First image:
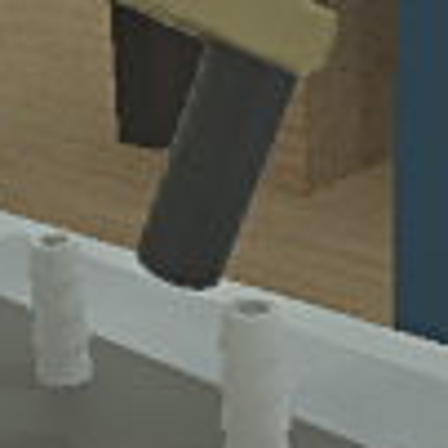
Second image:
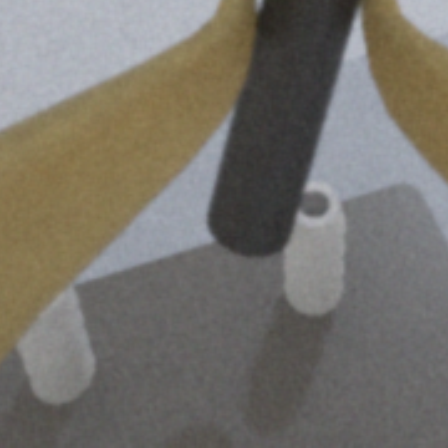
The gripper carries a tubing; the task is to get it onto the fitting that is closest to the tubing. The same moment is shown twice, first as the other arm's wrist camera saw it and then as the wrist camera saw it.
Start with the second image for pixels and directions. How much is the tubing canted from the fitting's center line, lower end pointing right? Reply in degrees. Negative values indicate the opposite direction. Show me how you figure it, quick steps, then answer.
Lower end at (248, 226)
30 mm back along its center line: (301, 33)
If it were straight, that would be at (238, 74)
The difference has a component of 63.5 px right
At about 8.43 px/mm, that's 63.5 / 8.43 = 7.5 mm
Its rear end leans asin(7.5 / 30) = 14° that way, so its lower end points left
So: -14
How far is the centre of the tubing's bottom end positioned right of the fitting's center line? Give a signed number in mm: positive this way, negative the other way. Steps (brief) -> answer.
Lower end at (248, 226), fitting at (314, 203)
Gap along the axis ≈ 3.8 mm
Pushed straight on, it lands at (249, 242)
Its miss has a component of 65.6 px left
Scale that way ≈ 7.23 px/mm
Offset = 65.6 / 7.23 = 9.1 mm
So: -9.1
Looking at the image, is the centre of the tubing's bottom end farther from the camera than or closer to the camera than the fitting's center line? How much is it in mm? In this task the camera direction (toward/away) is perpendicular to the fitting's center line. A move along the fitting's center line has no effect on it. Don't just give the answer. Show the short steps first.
The second image: lower end at (248, 226), fitting at (314, 203)
The first image: lower end at (177, 266), fitting at (251, 308)
Let g be the gap along the axis, d the offset away from the second image's camera, and s the offset to the right in the second image
s ≈ -9.1 mm
In the second image it looks -2.8 mm out along the axis: 0.55 g + 0.83 d + 0.05 s = -2.8
In the first image it looks 5.4 mm out along the axis: 0.91 g + 0.22 d - 0.35 s = 5.4
Solving: g = 3.7 mm, d = -5.3 mm
So: 5.3 mm closer
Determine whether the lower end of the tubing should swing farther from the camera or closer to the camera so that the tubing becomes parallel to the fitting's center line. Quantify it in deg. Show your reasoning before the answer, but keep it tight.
Lower end at (248, 226)
30 mm back along its center line: (301, 33)
If it were straight, that would be at (238, 74)
The difference has a component of 51.3 px farther from the camera
At about 6.39 px/mm, that's 51.3 / 6.39 = 8.0 mm
Its rear end leans asin(8.0 / 30) = 15° that way, so its lower end points closer to the camera
So: 15 deg farther
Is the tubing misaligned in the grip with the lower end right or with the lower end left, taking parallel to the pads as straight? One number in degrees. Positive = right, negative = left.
-14
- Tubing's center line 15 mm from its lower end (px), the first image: (214, 164)
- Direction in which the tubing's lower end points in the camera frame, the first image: [-0.28, 0.88, 0.38]
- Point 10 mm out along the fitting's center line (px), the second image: (314, 160)
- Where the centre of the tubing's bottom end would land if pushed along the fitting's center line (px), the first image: (178, 293)
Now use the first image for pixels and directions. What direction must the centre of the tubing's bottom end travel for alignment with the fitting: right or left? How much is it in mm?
9.3 mm right
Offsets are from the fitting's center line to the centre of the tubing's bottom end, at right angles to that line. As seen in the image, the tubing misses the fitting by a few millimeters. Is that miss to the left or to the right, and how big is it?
To the left, 9.3 mm
